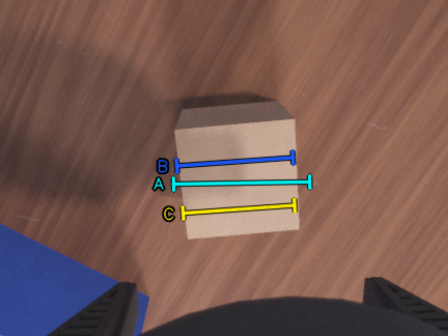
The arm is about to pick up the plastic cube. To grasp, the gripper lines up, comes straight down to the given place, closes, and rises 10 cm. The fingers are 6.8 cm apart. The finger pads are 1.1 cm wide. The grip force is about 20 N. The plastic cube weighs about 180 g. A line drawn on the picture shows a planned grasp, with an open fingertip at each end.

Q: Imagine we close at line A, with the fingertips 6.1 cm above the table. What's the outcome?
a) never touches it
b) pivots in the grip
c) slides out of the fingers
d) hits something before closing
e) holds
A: a
